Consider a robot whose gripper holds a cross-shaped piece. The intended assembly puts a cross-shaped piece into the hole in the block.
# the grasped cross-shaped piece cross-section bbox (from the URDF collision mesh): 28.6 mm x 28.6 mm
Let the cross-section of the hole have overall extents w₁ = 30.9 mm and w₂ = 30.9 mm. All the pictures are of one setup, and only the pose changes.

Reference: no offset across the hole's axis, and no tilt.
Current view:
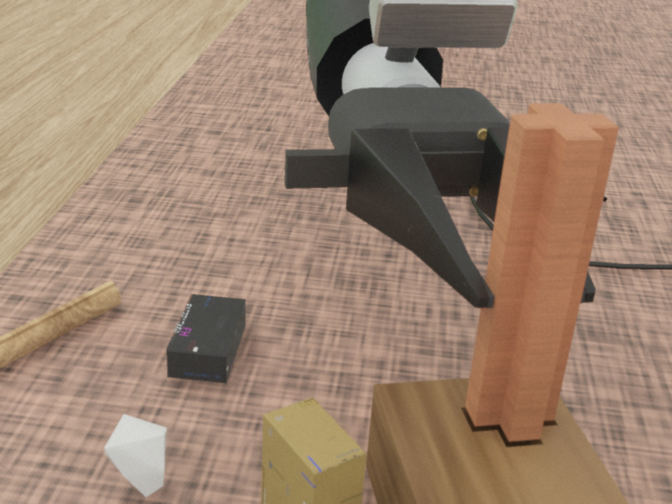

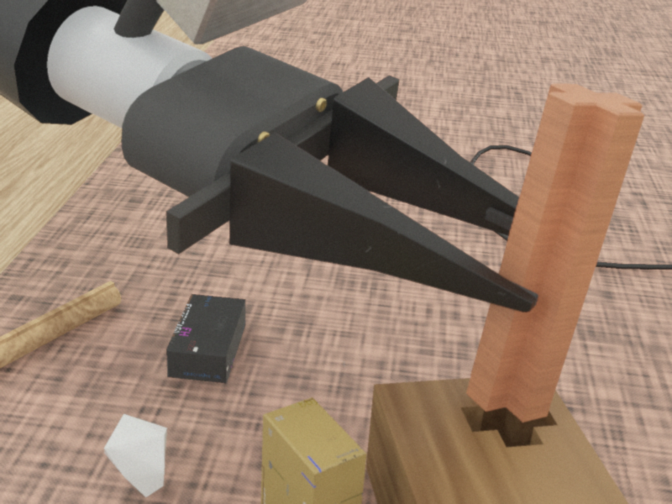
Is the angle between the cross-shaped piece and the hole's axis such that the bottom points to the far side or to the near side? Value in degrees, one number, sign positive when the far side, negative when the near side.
-5
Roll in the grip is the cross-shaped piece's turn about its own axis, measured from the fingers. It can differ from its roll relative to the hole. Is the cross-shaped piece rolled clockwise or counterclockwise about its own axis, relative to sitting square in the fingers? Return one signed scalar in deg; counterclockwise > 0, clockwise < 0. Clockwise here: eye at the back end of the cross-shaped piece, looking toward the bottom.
-25
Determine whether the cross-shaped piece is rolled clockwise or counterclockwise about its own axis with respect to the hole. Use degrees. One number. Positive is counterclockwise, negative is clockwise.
19
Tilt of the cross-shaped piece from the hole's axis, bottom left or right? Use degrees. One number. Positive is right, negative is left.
-5
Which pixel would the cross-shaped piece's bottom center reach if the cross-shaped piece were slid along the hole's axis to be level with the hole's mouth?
(505, 408)
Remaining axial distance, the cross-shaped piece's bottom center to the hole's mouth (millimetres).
5.3 mm

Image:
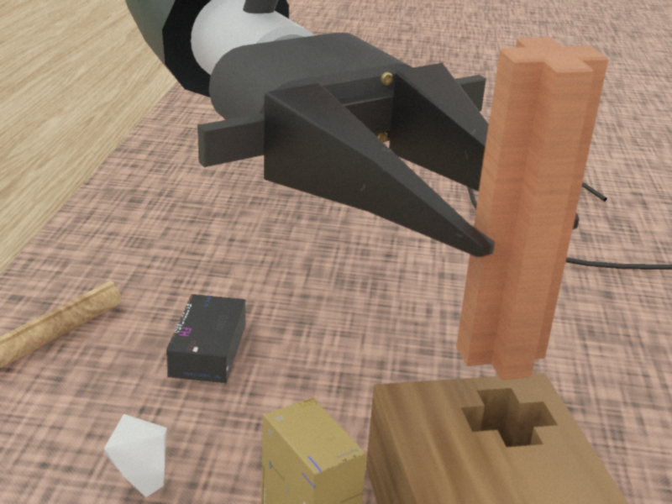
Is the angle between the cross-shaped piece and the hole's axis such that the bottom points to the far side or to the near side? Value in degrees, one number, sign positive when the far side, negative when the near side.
2
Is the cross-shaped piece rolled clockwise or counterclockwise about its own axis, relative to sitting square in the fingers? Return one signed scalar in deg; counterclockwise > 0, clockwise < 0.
-19
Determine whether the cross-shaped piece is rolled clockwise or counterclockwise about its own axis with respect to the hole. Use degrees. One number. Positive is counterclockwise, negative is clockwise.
2
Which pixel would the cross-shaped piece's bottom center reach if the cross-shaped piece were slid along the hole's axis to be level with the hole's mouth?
(492, 397)
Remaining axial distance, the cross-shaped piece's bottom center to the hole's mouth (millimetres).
18.6 mm

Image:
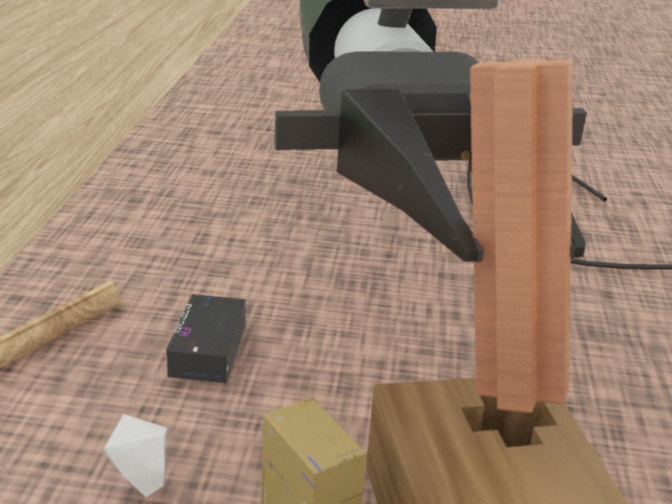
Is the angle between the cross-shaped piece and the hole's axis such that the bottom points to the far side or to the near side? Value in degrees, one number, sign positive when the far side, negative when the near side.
-11
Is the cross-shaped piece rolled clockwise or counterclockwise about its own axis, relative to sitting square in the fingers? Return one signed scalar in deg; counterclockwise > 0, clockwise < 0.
-32
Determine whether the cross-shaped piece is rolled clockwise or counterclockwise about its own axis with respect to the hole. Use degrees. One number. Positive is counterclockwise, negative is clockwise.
-32
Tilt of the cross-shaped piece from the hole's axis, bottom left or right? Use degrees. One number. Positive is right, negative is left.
10
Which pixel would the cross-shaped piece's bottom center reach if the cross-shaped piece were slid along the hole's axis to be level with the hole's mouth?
(515, 429)
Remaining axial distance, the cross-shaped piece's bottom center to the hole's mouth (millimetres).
15.3 mm

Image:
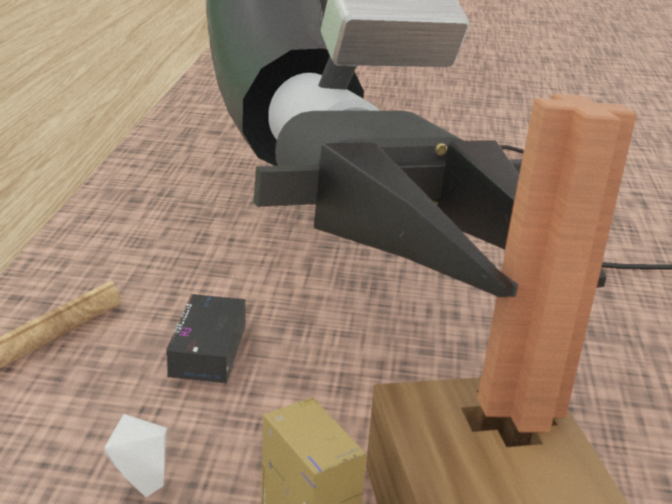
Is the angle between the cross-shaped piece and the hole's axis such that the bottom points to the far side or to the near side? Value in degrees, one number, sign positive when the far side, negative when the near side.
-7
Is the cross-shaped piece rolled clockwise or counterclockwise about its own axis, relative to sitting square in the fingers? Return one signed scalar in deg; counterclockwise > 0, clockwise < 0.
-17
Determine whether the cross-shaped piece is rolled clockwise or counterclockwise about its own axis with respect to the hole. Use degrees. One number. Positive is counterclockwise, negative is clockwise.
-4
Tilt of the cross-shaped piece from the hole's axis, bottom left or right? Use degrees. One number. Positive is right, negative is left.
-1
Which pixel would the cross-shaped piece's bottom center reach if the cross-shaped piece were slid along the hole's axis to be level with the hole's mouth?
(520, 413)
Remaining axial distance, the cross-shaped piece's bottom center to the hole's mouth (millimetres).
1.8 mm

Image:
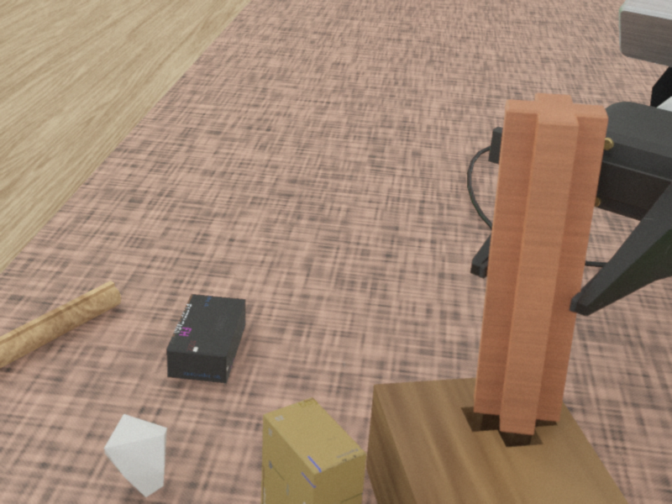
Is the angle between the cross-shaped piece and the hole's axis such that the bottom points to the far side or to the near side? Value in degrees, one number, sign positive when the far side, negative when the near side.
-1
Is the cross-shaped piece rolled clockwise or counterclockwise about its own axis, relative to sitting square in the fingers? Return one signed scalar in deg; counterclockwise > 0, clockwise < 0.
27
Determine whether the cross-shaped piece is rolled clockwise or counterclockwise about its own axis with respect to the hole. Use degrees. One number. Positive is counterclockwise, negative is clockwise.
-20
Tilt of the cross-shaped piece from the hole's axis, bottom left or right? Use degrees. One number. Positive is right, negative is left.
3
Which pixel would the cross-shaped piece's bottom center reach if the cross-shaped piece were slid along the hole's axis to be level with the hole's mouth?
(514, 415)
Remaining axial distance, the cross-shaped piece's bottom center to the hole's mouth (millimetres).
3.1 mm

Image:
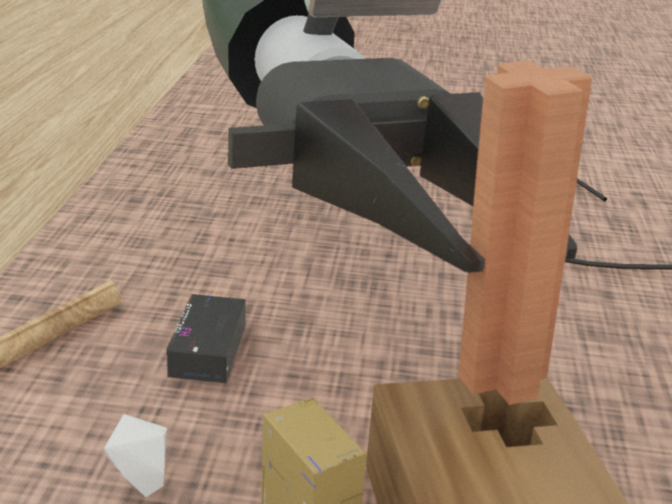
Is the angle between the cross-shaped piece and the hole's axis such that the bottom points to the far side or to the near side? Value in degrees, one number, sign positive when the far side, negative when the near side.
1
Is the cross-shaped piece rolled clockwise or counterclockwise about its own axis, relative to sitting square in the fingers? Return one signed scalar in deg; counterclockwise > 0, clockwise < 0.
-2
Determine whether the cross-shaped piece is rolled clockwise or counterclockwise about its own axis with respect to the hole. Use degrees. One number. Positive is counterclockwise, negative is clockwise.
9
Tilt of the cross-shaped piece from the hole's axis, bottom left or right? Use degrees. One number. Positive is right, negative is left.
3
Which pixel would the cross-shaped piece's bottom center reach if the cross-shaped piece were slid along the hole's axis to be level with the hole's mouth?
(497, 406)
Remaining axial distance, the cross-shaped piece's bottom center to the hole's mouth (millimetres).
12.2 mm

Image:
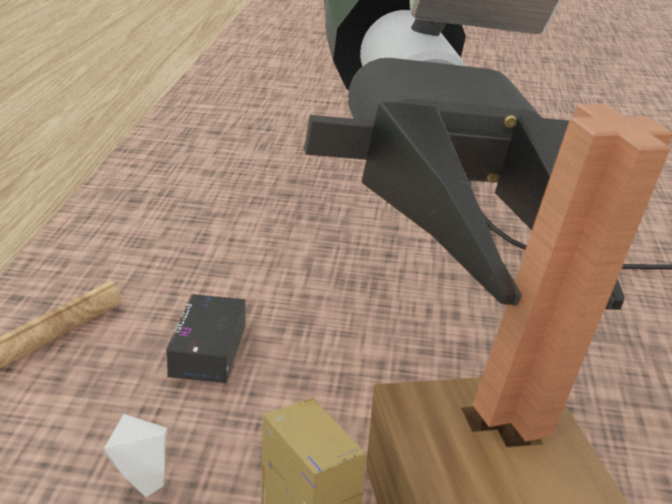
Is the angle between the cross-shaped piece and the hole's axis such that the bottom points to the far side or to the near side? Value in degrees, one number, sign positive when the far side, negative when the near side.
1
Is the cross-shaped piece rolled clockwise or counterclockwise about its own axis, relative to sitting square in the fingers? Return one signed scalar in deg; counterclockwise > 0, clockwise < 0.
13
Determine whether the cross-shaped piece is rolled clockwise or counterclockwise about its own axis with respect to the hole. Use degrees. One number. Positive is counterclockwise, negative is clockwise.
13
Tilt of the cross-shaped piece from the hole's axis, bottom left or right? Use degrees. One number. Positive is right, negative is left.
-7
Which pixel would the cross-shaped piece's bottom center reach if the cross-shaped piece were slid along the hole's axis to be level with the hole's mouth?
(513, 420)
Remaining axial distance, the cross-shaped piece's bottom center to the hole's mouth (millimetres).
3.9 mm
